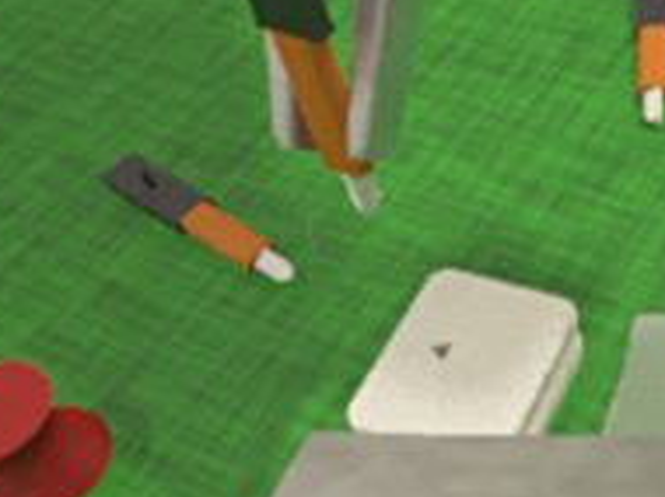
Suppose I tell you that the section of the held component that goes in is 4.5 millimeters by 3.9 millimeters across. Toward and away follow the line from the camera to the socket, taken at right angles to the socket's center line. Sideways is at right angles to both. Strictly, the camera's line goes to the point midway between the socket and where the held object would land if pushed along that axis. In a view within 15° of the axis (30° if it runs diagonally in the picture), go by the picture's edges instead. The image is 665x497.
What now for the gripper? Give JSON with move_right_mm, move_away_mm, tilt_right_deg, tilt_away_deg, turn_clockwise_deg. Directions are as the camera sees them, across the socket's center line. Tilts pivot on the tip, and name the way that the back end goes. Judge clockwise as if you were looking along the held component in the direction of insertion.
{"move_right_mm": 3.2, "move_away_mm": 3.4, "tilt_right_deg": 0, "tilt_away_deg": -4, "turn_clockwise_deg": -7}
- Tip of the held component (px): (369, 211)
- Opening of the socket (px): (441, 350)
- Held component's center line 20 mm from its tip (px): (328, 110)
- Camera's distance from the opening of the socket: 21.0 cm
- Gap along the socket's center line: 44.0 mm
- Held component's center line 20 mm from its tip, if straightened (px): (330, 115)
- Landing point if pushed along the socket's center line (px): (431, 368)
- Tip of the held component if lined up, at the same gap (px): (382, 191)
